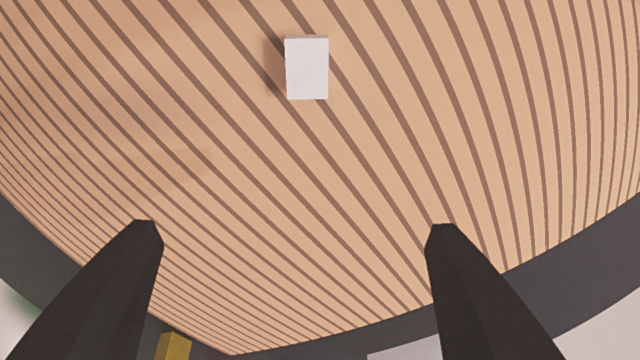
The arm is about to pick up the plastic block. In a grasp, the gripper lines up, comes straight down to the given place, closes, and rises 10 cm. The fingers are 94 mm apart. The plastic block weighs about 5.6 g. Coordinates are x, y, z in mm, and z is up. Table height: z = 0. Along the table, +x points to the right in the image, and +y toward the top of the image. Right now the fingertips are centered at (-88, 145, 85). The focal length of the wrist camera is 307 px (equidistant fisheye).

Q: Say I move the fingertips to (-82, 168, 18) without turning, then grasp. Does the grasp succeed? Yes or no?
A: No

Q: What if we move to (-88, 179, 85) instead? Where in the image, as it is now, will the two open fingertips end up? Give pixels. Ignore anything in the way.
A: (123, 149) and (455, 148)

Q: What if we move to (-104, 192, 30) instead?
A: (151, 59) and (372, 48)
